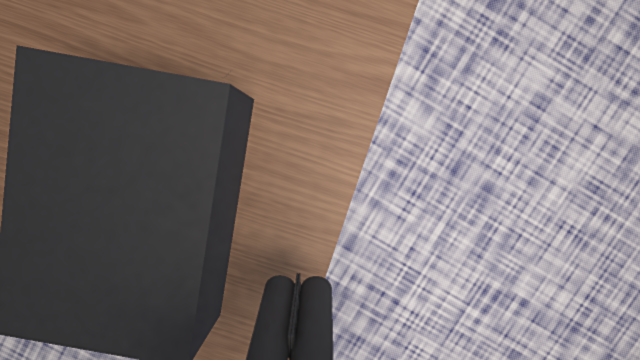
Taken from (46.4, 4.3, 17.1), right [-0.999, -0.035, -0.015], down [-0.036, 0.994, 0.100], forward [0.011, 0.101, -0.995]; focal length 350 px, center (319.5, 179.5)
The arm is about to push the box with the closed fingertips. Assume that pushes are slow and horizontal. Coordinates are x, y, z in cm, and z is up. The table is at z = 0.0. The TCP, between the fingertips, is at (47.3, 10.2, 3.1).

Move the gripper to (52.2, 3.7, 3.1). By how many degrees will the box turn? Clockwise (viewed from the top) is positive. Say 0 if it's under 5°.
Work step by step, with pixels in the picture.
The push goes from (298, 287) to (180, 123).
In the picture, it goes mostly up.
The center of mass is at (136, 204). Projected to the push's height, it's at (124, 207).
The push's line passes right of the center of mass.
Pushing up, right of the center of mass, turns it counterclockwise.
Answer: -29
